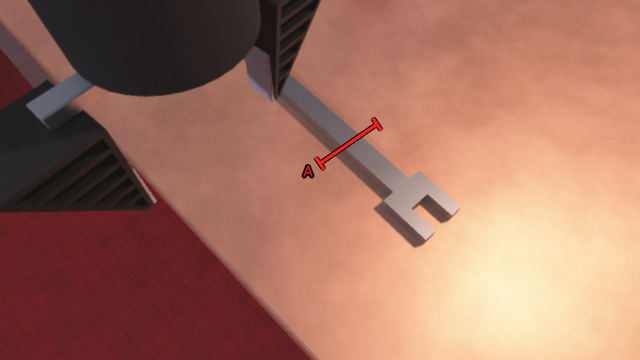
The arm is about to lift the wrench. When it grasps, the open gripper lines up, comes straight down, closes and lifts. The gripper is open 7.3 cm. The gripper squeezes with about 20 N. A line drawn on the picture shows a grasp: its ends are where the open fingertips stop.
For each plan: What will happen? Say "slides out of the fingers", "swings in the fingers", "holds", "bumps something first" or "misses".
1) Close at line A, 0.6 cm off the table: holds
